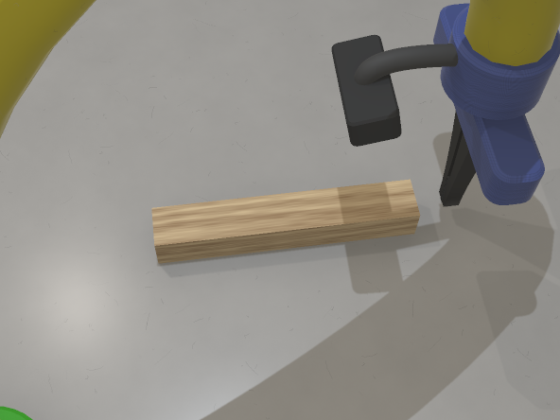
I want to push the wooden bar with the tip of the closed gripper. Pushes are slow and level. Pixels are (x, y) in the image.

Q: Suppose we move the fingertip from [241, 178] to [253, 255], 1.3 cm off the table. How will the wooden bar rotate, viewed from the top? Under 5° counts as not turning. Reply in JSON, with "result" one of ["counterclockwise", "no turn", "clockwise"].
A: {"result": "counterclockwise"}
